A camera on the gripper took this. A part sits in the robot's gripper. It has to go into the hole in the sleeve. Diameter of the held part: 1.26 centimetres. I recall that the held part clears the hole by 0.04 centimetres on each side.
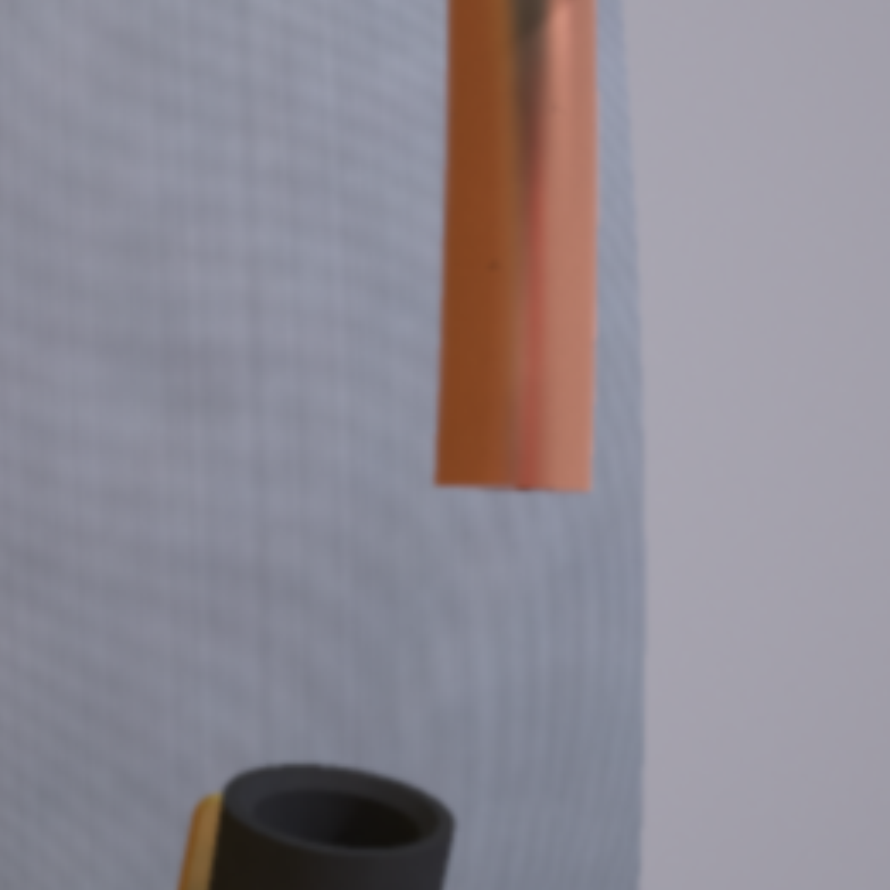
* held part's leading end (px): (512, 488)
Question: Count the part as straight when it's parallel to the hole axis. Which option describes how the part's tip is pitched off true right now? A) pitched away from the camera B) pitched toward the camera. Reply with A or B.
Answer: B
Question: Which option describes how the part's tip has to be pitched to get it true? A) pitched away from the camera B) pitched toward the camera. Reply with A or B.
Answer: A
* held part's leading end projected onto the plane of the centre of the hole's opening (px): (459, 792)
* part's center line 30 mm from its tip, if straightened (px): (562, 110)
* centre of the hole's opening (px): (339, 807)
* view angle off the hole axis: 68 deg
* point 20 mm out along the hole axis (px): (378, 563)
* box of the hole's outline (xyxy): [254, 775, 422, 842]
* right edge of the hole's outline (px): (423, 821)
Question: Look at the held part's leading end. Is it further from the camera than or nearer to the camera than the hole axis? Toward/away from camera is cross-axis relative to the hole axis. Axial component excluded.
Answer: further
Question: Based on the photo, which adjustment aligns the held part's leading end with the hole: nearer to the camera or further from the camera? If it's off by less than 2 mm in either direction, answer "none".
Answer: nearer
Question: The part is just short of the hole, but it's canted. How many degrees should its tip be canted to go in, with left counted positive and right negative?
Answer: +6°
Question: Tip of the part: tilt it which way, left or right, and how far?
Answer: 6° to the left
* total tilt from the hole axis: 13 deg
